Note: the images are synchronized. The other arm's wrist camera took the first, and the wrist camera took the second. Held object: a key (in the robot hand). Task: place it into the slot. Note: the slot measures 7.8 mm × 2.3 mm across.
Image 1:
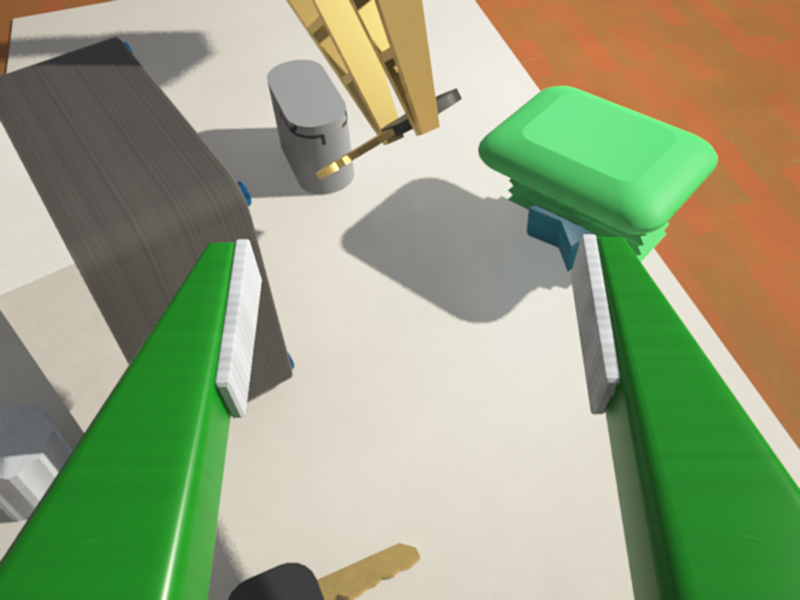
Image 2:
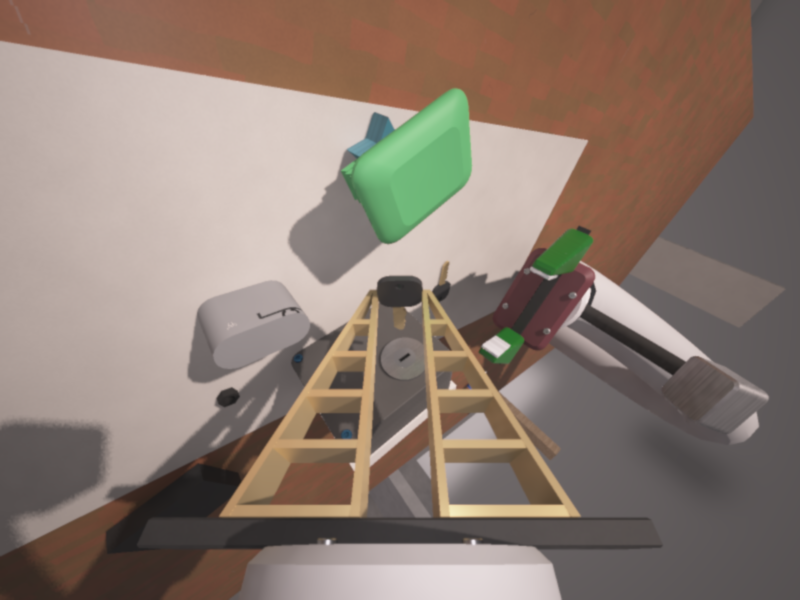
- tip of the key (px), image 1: [318, 176]
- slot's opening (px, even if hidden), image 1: [224, 199]
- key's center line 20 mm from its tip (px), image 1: [381, 138]
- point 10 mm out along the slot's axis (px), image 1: [261, 183]
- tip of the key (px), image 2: [401, 327]
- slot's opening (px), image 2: [404, 357]
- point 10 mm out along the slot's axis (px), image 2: [404, 348]
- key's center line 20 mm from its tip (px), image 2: [400, 308]
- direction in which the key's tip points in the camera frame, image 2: [0.02, 0.57, 0.82]
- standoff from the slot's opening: 25 mm
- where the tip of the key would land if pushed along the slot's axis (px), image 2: [402, 351]
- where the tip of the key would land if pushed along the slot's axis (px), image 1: [231, 215]
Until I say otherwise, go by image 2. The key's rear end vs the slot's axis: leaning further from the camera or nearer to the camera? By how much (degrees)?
7° nearer
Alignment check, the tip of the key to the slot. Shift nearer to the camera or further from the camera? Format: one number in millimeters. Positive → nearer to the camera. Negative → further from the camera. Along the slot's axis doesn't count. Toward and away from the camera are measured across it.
4
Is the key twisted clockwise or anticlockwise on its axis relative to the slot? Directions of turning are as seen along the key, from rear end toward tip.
clockwise
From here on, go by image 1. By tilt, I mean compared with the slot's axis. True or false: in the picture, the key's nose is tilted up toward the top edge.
False
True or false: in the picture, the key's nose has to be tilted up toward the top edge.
True
